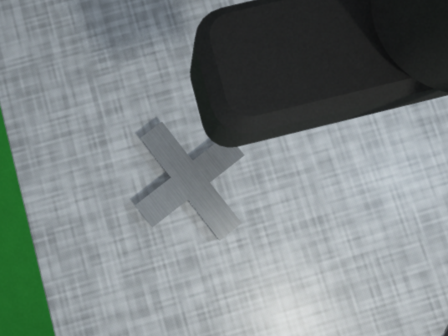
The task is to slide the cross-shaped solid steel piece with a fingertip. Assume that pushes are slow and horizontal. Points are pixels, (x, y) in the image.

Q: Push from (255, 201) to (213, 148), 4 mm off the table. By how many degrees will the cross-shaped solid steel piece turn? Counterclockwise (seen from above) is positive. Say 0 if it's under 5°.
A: 27
